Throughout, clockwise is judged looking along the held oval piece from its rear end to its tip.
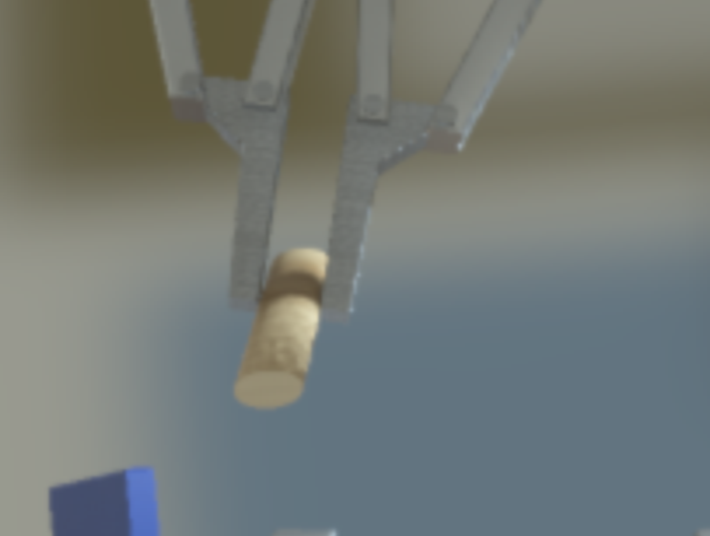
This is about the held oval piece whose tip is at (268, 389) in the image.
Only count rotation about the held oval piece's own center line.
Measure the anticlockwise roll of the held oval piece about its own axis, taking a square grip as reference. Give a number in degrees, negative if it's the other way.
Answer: -15
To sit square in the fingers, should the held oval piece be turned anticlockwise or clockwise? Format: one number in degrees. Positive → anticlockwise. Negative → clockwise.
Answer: 15
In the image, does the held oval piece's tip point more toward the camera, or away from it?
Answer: toward
